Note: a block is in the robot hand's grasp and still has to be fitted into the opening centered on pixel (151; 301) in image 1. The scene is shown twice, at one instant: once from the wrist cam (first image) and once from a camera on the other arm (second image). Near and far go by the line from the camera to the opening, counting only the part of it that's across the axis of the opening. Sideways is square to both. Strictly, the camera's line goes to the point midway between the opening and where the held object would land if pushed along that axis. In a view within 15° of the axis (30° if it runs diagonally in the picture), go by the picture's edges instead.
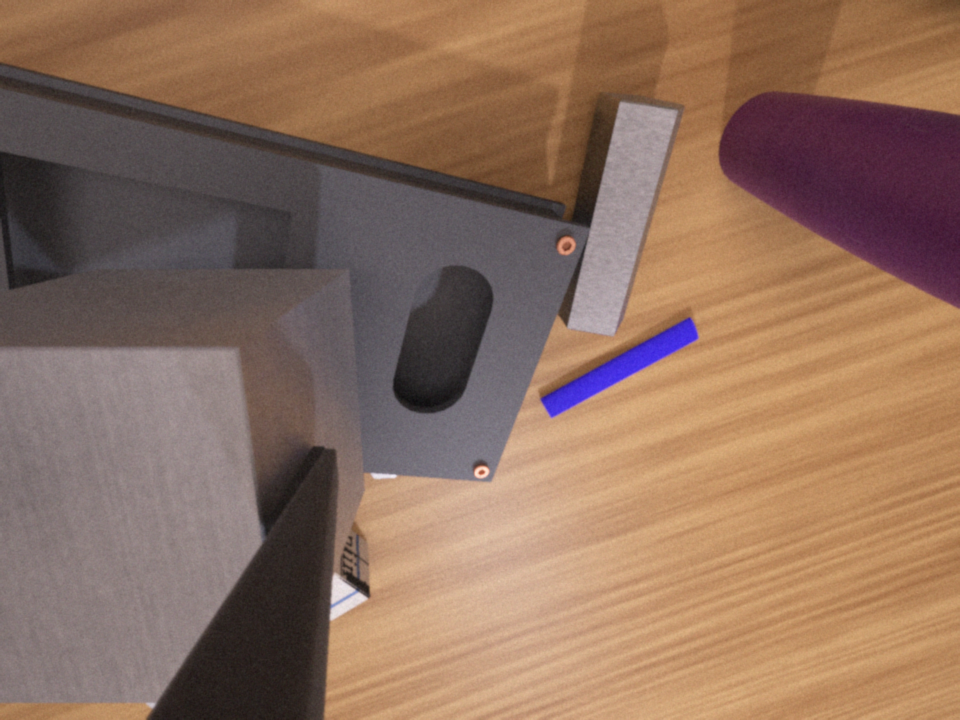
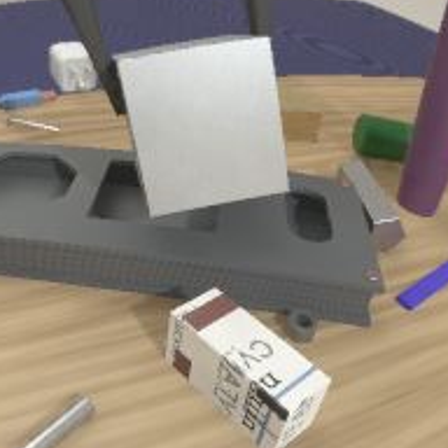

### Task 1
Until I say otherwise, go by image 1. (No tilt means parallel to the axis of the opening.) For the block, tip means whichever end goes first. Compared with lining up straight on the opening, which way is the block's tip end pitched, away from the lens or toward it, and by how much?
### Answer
Away from the lens, 7°
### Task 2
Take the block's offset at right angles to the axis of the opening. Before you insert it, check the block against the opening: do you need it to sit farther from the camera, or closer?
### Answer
Closer
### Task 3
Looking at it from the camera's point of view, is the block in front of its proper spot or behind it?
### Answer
behind
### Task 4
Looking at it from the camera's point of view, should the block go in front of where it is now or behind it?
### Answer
front
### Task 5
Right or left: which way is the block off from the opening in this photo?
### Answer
It's off to the right.
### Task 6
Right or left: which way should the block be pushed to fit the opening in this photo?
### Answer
It should be pushed to the left.
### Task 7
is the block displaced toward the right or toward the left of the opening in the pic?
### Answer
toward the right
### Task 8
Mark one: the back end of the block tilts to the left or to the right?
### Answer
left
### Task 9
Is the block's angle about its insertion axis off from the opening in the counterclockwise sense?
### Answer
Yes.
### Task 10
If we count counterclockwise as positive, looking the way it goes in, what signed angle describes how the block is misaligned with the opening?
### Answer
15°
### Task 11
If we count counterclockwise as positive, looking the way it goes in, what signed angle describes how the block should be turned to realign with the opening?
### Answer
-15°
